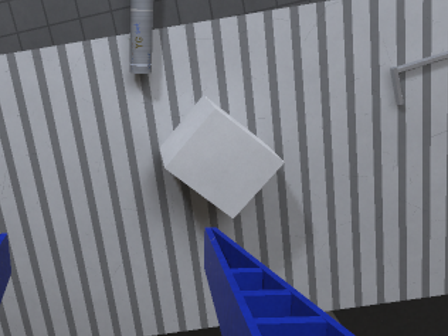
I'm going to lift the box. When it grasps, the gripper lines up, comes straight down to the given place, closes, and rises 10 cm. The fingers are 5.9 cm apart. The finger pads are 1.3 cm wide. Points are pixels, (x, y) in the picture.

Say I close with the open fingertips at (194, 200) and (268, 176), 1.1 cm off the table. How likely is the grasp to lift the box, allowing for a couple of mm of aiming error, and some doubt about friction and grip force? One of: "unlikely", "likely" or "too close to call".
unlikely
